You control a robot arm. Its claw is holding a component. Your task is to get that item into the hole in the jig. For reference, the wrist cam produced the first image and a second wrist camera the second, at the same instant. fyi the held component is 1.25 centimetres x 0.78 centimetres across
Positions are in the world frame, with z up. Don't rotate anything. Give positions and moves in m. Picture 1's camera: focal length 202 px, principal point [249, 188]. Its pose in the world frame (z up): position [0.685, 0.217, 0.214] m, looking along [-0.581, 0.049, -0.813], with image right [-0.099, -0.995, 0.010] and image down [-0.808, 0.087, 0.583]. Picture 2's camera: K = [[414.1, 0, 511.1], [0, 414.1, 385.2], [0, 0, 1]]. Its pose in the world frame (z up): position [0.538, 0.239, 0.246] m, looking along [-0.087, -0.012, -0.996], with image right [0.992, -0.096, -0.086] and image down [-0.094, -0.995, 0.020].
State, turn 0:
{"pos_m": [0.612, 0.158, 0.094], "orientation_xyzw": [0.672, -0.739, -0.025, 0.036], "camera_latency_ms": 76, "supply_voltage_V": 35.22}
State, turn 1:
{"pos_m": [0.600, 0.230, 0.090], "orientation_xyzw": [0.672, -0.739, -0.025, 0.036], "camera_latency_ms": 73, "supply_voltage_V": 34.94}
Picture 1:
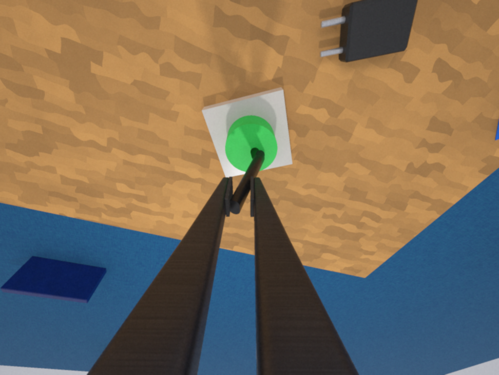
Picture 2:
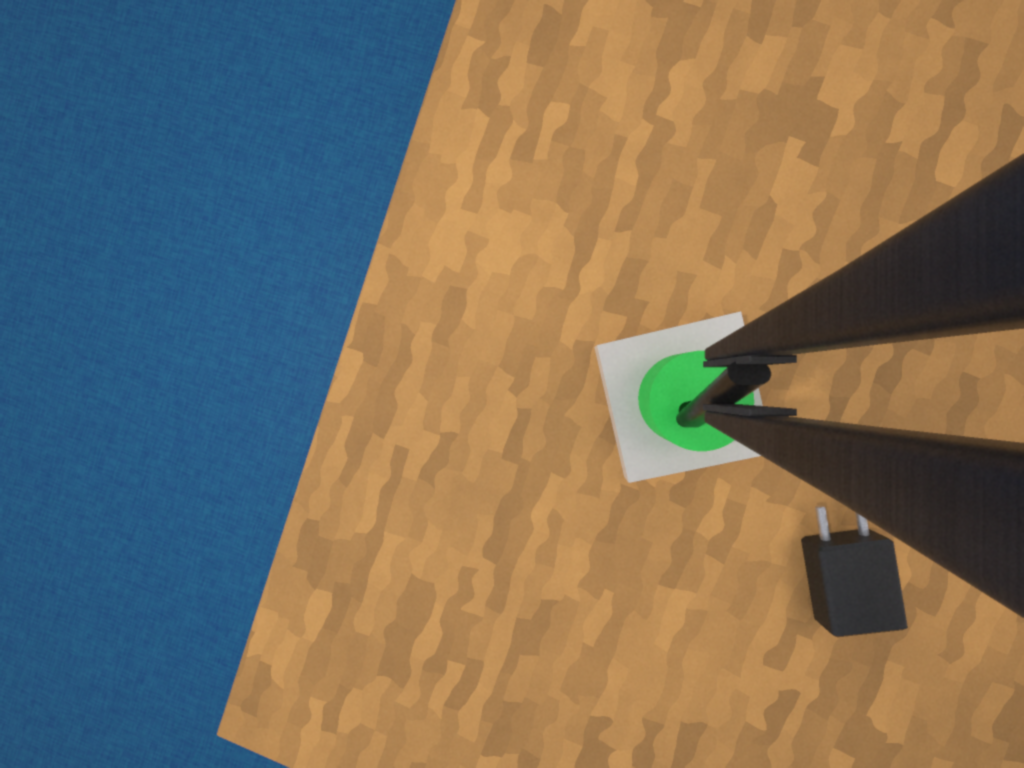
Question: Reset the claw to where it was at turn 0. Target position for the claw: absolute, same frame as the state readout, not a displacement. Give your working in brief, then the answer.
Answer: Now at [0.600, 0.230, 0.090]
Move by [0.012, -0.072, 0.004]
x: 0.600 + 0.012 = 0.612
y: 0.230 - 0.072 = 0.158
z: 0.090 + 0.004 = 0.094
So: [0.612, 0.158, 0.094]
